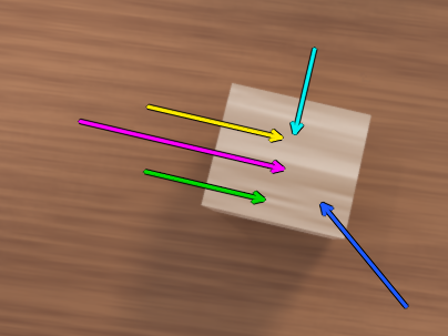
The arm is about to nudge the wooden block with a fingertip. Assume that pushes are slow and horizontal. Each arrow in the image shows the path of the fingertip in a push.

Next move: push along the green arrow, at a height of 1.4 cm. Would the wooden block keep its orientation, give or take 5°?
No
